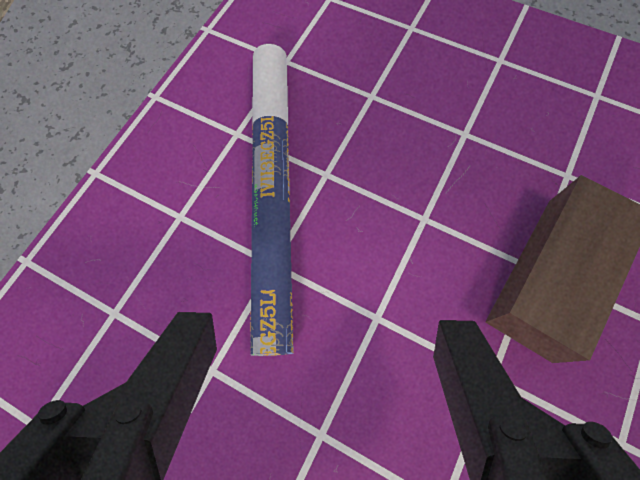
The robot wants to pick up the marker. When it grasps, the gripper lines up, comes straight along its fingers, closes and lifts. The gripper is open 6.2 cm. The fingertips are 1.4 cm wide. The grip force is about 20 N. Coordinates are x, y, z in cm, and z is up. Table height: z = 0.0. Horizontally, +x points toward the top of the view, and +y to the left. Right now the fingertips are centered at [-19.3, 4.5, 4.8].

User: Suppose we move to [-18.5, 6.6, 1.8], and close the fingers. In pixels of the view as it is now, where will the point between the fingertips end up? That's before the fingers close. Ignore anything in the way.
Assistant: [266, 322]

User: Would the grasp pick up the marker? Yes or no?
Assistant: No

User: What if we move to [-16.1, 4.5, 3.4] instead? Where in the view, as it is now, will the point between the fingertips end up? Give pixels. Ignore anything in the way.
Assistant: [324, 243]

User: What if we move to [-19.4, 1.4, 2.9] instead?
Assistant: [422, 345]

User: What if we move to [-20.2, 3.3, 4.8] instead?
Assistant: [366, 370]

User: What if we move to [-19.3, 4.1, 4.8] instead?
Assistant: [337, 336]

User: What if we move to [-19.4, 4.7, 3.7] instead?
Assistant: [317, 344]

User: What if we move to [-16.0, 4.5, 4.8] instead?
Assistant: [323, 225]

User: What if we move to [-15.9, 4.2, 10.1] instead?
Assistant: [332, 118]
